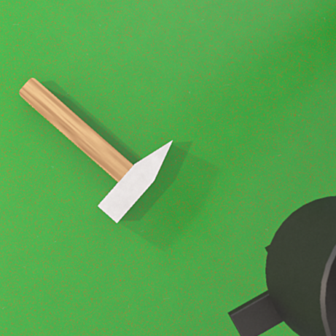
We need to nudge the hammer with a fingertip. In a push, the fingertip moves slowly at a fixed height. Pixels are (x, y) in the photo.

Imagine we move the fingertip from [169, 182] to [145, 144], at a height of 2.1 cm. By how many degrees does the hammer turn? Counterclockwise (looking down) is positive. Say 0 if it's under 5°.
29
